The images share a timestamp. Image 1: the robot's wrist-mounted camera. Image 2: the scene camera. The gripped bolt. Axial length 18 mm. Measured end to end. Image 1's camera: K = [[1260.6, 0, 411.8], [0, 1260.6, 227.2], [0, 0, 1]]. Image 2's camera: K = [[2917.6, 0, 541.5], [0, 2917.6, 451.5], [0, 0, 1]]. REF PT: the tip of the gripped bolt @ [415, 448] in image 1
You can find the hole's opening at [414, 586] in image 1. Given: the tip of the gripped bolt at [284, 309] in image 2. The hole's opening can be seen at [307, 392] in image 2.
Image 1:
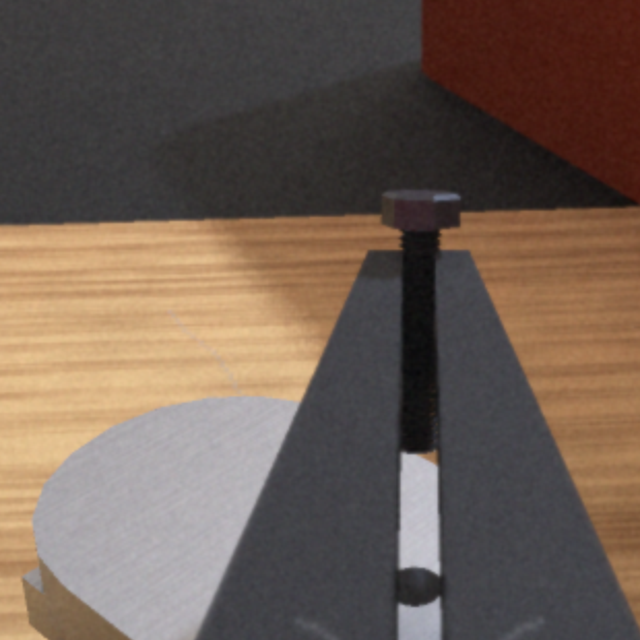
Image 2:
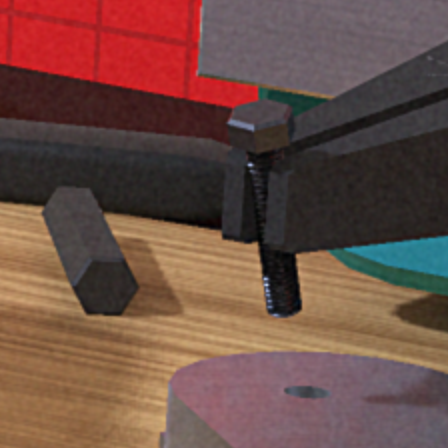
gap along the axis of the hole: 7.8 mm
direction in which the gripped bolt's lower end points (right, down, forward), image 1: [-0.02, 0.99, 0.11]
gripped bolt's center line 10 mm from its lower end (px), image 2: [270, 198]
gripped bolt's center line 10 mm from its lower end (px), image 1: [418, 304]
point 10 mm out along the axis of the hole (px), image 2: [316, 274]

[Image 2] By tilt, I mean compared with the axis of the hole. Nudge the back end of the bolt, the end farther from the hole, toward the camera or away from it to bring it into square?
Away from it

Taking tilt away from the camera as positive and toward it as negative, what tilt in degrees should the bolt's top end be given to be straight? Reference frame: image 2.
+16.2°

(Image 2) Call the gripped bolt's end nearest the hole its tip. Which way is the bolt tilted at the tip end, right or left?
Right
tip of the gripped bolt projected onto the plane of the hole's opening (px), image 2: [277, 403]
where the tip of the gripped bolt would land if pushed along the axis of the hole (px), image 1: [416, 540]

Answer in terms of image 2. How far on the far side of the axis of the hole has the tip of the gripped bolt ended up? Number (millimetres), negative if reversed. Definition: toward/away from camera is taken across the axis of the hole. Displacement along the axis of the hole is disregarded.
-4.2

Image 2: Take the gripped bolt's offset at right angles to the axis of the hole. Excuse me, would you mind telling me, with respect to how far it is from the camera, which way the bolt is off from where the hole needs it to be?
Too near the camera

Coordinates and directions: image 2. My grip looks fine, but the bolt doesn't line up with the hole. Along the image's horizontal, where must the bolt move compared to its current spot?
To the right of it.

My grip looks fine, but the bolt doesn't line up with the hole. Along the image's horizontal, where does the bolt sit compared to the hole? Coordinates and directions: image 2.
To the left of it.
